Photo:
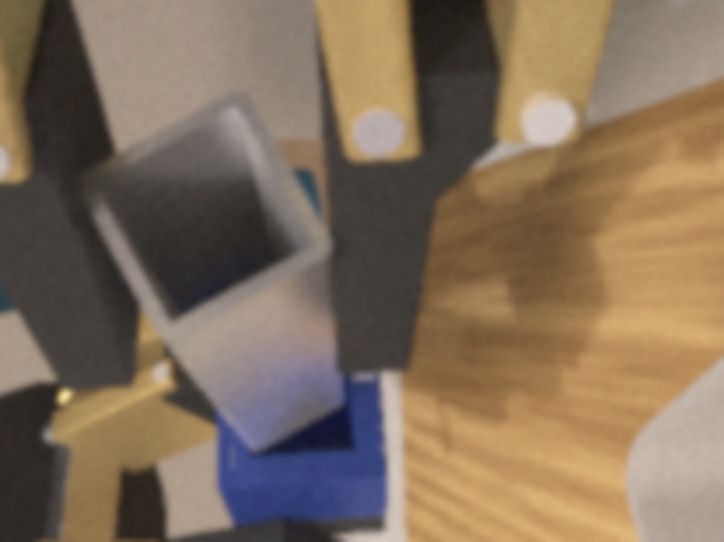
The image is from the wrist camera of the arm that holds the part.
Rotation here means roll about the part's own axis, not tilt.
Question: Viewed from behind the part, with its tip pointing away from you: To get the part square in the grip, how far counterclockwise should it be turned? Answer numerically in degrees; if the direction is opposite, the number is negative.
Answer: -26

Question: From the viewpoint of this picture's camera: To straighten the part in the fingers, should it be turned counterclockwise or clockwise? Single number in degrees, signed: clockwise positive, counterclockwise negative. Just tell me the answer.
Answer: 26

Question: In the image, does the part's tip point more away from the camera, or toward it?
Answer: Away

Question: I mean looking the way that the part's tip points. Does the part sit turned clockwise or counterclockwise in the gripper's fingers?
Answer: Counterclockwise
